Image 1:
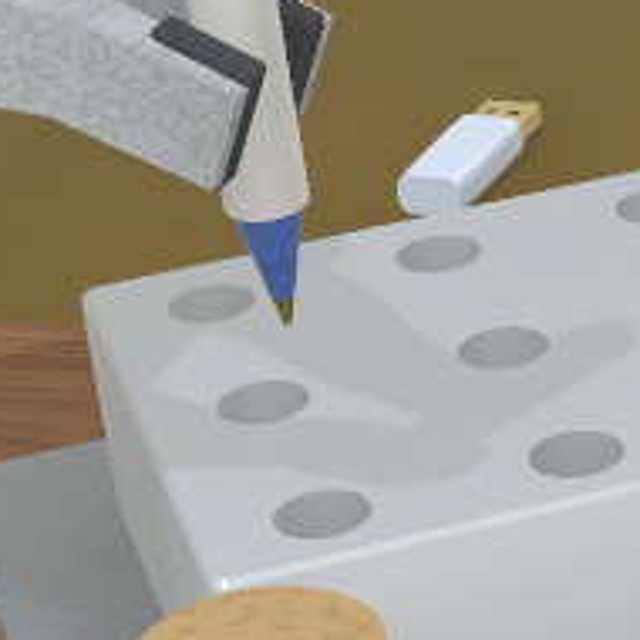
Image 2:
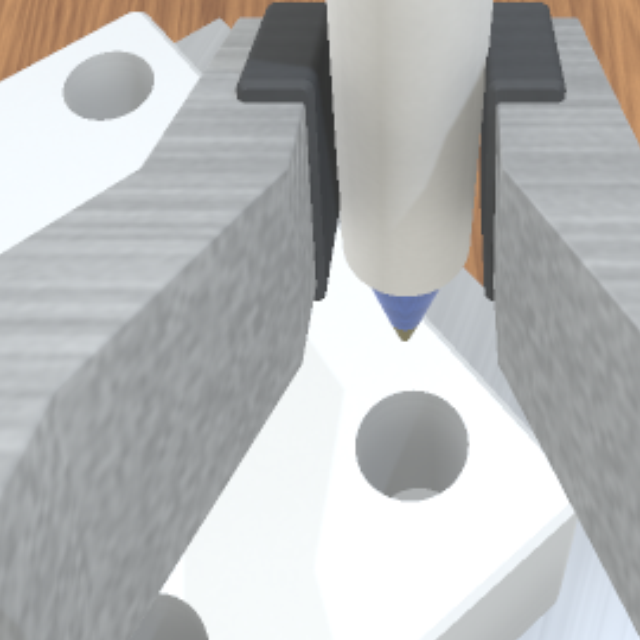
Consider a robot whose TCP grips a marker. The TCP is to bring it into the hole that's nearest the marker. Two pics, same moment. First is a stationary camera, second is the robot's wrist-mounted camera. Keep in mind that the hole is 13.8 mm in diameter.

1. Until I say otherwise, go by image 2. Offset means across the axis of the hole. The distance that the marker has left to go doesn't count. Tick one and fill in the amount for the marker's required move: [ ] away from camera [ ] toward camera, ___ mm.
Away from camera, 0.8 mm
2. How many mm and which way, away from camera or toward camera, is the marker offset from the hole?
0.8 mm toward the camera.
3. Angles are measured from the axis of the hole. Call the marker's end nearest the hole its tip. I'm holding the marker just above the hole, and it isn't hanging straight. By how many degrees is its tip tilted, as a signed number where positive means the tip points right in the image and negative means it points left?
-2°
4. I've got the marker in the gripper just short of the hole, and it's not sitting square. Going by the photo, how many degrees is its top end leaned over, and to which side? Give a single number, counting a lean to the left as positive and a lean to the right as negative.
-2°
